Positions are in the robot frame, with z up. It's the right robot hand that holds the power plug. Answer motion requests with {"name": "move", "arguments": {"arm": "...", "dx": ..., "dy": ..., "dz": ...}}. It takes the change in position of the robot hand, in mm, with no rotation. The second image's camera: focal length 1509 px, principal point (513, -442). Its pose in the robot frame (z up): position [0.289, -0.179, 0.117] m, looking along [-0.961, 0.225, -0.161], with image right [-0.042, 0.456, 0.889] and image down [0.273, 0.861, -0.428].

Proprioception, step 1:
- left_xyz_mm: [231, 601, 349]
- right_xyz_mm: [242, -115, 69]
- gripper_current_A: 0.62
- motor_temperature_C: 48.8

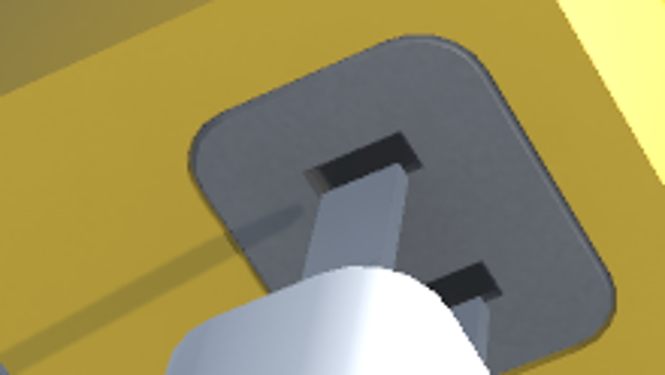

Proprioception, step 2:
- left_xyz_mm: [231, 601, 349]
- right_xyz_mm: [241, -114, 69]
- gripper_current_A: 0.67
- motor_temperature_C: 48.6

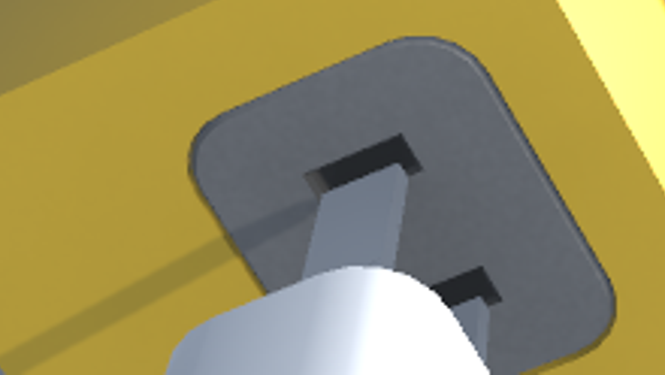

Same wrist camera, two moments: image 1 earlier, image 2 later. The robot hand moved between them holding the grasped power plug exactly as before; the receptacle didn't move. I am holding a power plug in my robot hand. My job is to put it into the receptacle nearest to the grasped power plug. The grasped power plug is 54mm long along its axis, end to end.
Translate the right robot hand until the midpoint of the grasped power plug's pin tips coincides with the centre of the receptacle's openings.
{"name": "move", "arguments": {"arm": "right", "dx": -1, "dy": 0, "dz": 0}}

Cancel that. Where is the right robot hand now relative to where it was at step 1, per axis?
[-1, 1, 0]
